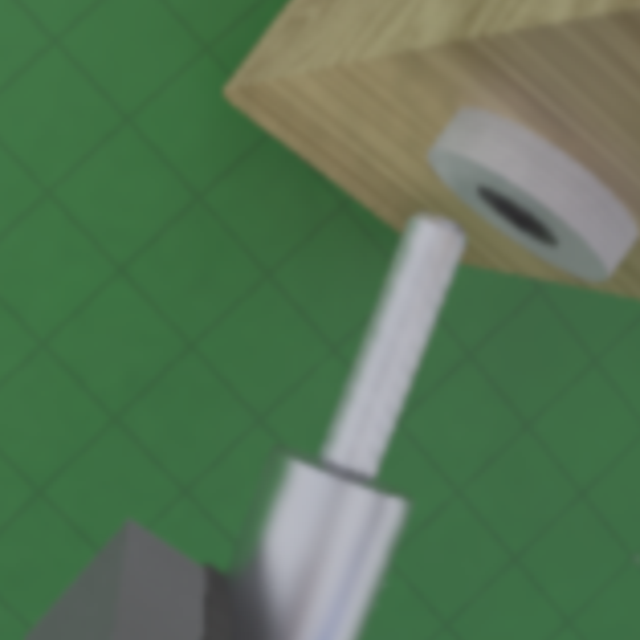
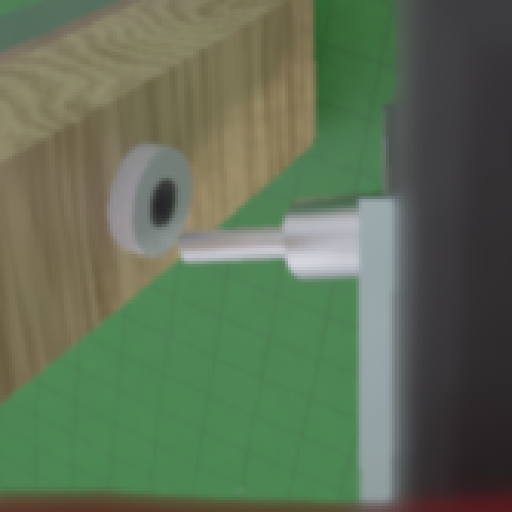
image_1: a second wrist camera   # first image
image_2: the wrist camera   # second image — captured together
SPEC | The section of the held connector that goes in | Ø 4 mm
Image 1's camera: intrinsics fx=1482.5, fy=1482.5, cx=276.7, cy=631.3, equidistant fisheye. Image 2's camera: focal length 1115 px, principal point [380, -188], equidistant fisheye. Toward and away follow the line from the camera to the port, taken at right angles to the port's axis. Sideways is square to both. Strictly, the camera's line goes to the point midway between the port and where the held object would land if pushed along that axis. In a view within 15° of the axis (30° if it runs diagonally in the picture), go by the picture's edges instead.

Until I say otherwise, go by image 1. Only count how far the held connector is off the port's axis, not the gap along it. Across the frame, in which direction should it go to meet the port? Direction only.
right
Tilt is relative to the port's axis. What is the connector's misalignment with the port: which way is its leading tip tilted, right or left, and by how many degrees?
Left, 15 degrees
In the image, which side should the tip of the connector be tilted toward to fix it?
Right
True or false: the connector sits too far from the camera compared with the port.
False
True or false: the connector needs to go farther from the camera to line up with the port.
True
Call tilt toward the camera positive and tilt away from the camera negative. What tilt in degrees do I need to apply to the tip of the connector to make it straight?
-6°
